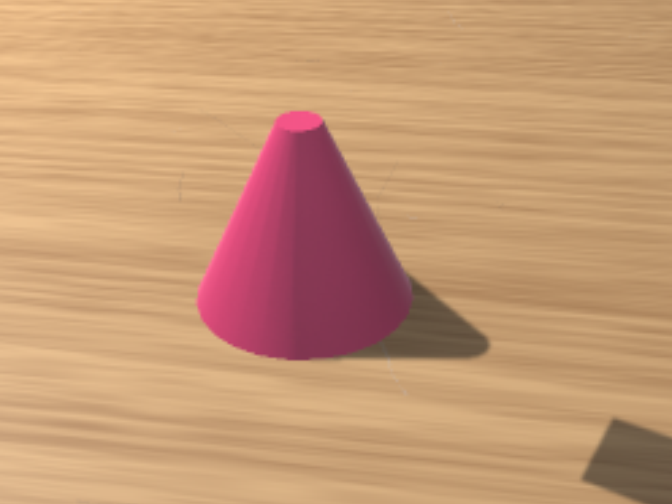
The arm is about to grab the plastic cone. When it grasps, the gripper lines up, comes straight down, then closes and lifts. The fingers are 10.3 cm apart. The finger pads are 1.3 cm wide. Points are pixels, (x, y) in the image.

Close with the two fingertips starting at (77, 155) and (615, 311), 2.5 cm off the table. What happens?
A finger catches its edge, and pushes it aside.
